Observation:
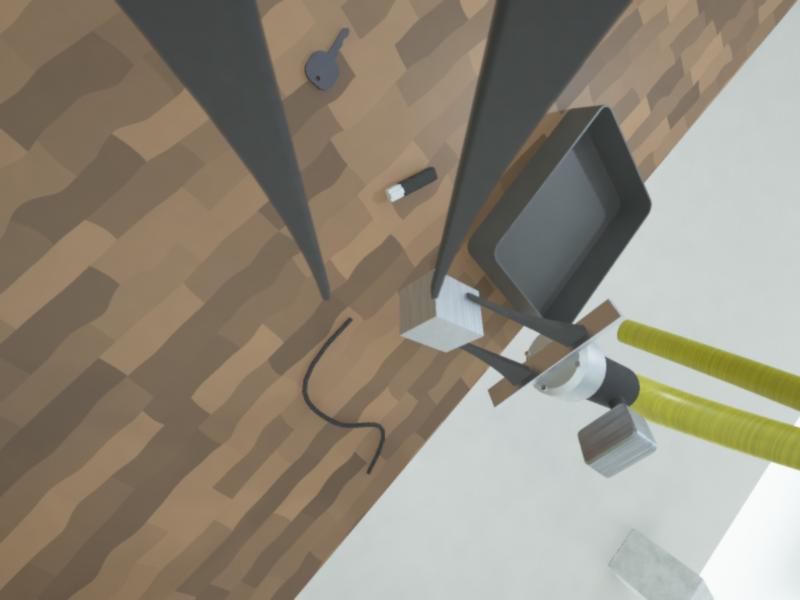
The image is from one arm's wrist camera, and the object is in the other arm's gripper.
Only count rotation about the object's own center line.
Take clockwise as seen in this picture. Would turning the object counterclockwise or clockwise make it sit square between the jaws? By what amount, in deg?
Counterclockwise, 17°
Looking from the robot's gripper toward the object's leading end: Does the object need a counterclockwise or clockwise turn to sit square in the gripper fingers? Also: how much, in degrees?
Clockwise, 17°
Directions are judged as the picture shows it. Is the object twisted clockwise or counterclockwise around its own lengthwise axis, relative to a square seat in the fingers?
Clockwise
